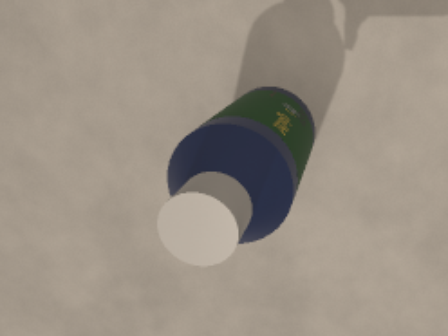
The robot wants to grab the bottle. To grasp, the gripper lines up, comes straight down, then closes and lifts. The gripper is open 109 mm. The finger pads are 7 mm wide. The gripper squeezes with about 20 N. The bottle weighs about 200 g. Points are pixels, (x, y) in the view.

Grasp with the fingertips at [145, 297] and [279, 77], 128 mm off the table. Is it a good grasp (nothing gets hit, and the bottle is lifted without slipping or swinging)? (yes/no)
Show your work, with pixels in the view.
Way in: clear.
The fingers overlap it by 22 mm from their tips.
Width at the pads: 27 mm
Once gripped, the pads press on it about 5° from head-on.
Weight: about 200 g
Center of mass: [251, 159], 5 mm horizontally from the middle of where it's gripped
The pads can hold that.
Answer: yes
